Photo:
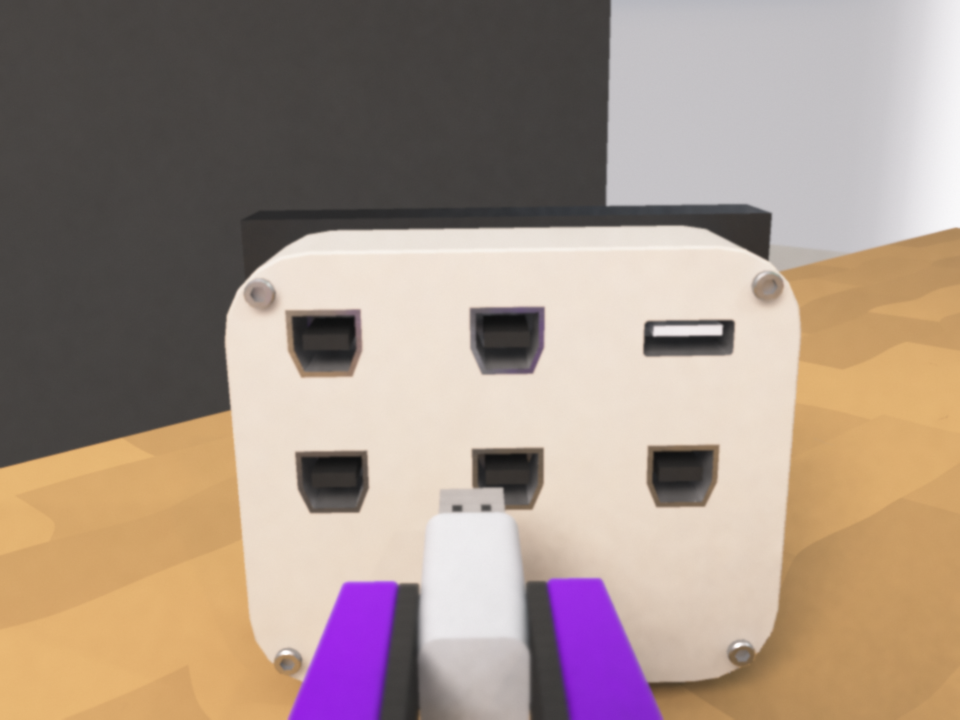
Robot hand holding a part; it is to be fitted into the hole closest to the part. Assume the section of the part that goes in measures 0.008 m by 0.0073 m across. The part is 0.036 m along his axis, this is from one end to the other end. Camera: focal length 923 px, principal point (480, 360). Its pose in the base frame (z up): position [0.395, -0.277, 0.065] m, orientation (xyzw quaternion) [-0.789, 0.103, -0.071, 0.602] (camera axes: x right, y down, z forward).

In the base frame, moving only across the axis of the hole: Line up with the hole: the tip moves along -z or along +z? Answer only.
-z
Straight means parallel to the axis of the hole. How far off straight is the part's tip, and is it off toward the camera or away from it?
3°, toward the camera
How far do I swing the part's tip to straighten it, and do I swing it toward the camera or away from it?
3°, away from the camera
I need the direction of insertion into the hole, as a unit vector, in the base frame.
[0.23, 0.97, 0.00]
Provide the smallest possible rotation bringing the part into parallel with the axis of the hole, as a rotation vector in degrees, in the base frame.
[-3, 1, 0]
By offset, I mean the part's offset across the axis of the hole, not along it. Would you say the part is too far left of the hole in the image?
Yes
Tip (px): (471, 513)
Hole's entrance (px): (507, 479)
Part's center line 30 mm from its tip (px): (473, 656)
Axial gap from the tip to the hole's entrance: 15.3 mm
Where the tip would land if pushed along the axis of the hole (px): (471, 468)
